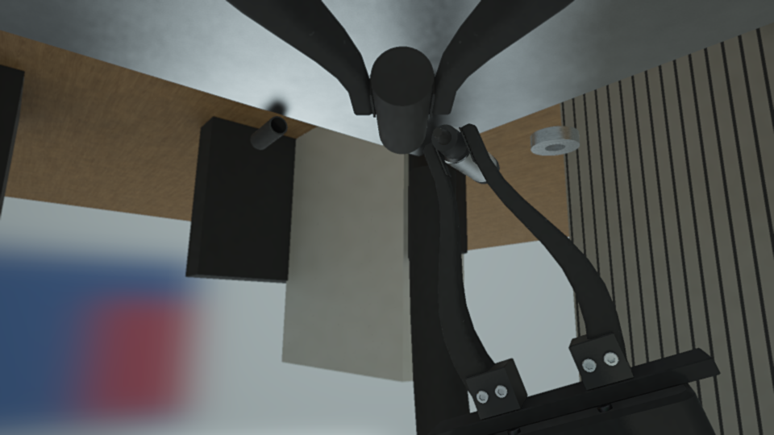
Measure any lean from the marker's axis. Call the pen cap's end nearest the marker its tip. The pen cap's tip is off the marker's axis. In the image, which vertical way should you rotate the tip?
Up
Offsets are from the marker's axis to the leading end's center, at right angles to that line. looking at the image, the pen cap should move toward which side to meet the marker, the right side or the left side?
the right side
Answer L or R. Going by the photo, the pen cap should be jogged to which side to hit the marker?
R
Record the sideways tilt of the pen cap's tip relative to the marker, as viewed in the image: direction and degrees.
Left, 21°
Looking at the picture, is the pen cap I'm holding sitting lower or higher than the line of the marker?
lower
